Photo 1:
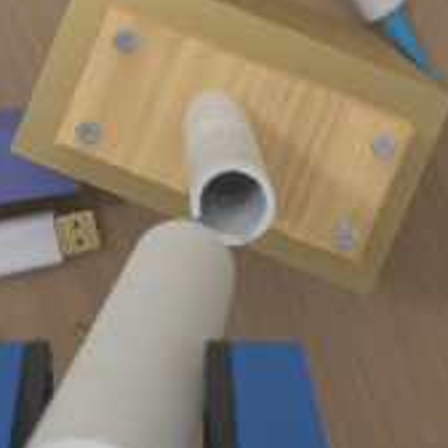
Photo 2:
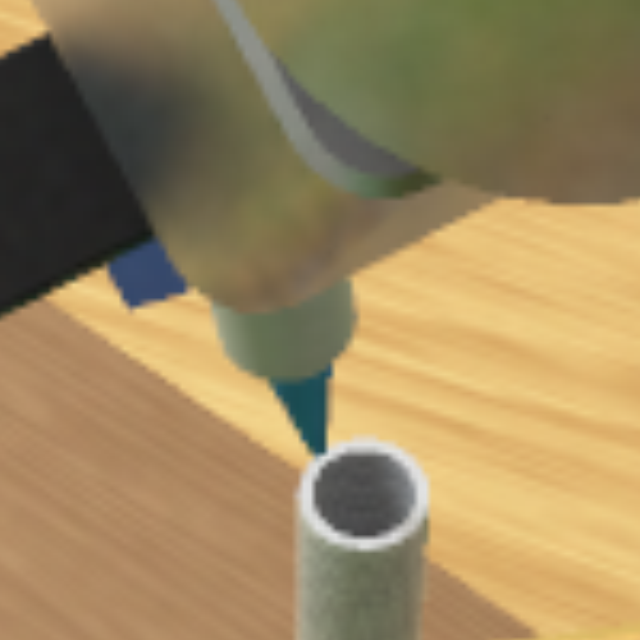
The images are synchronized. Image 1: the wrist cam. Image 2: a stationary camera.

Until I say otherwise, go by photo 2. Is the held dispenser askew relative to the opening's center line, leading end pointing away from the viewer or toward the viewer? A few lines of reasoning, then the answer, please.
If it were straight, the held dispenser would be seen about 34° from end-on
It's seen about 31° from end-on
Its back end leans 34 - 31 = 3° toward the viewer, so its leading end points away from the viewer
So: Away
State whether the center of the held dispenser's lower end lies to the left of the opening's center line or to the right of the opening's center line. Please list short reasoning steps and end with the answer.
Leading end at (317, 448), opening at (364, 493)
Gap along the axis ≈ 11.4 mm
Pushed straight in, it lands at (316, 510)
Its miss has a component of 47.5 px to the left
Scale that way ≈ 9.63 px/mm
Offset = 47.5 / 9.63 = 4.9 mm
So: Left
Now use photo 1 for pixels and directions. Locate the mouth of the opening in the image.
(232, 203)
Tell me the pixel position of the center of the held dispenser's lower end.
(202, 220)
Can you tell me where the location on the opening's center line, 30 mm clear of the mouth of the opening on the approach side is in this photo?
(246, 268)
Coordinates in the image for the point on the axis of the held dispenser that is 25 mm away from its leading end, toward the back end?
(181, 273)
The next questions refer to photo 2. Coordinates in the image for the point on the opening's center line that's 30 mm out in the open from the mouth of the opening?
(370, 325)
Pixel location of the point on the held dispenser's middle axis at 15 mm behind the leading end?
(299, 371)
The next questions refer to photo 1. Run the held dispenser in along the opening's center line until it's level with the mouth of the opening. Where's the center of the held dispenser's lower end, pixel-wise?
(199, 198)
